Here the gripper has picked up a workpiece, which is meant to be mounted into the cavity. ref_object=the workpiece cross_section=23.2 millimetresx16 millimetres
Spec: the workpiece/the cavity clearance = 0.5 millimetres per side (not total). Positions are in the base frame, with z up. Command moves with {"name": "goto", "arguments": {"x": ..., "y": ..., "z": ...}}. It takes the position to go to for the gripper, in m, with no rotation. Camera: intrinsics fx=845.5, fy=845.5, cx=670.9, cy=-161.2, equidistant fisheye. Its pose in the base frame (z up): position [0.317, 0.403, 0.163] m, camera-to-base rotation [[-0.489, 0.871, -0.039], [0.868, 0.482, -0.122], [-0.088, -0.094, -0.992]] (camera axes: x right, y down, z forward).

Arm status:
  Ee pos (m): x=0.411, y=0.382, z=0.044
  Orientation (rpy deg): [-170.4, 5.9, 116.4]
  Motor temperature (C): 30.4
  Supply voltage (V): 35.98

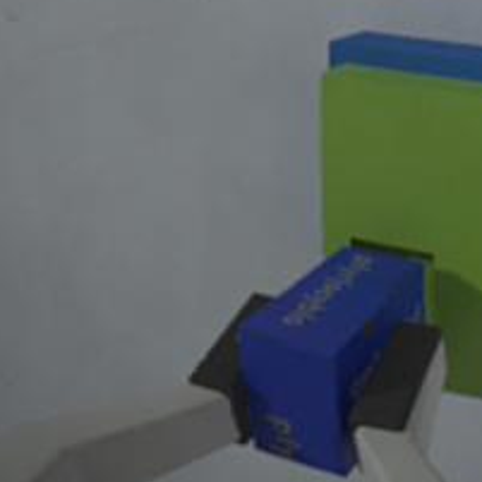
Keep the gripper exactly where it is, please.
{"name": "goto", "arguments": {"x": 0.411, "y": 0.382, "z": 0.044}}

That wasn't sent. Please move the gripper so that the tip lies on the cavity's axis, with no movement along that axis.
{"name": "goto", "arguments": {"x": 0.411, "y": 0.382, "z": 0.044}}
